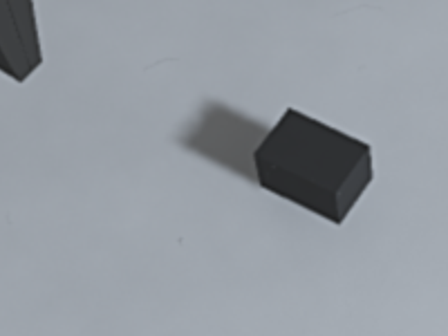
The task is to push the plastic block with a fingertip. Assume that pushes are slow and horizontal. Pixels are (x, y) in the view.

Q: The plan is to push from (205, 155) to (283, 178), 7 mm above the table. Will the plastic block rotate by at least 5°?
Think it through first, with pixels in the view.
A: In the view, it goes mostly right.
The center of mass is at (314, 166).
The push's line passes below the center of mass.
Pushing right, below the center of mass, turns it counterclockwise.
Answer: Yes.
